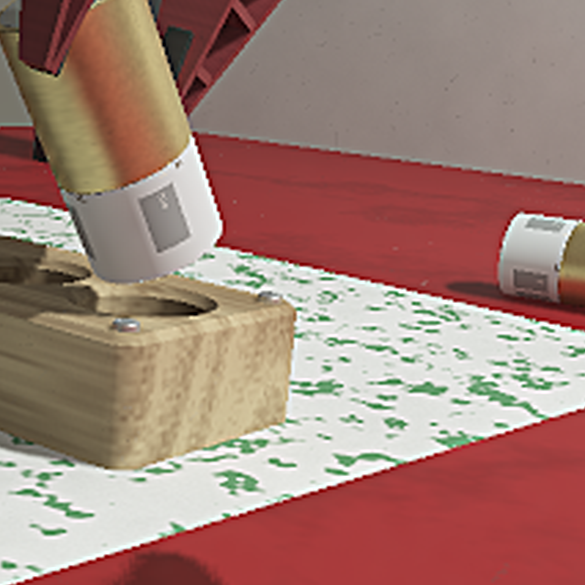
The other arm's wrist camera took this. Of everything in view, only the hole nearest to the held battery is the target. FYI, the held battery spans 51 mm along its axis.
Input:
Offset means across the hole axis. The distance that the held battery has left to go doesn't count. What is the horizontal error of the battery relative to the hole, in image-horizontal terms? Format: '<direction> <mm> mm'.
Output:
right 2.3 mm
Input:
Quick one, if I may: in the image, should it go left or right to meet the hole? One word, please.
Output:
left
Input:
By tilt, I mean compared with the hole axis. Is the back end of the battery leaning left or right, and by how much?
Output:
Left, 22°
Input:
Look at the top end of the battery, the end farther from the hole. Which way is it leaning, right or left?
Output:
Left
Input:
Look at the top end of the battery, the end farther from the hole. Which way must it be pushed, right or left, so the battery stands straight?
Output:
Right
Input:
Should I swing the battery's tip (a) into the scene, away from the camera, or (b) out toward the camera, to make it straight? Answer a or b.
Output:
b
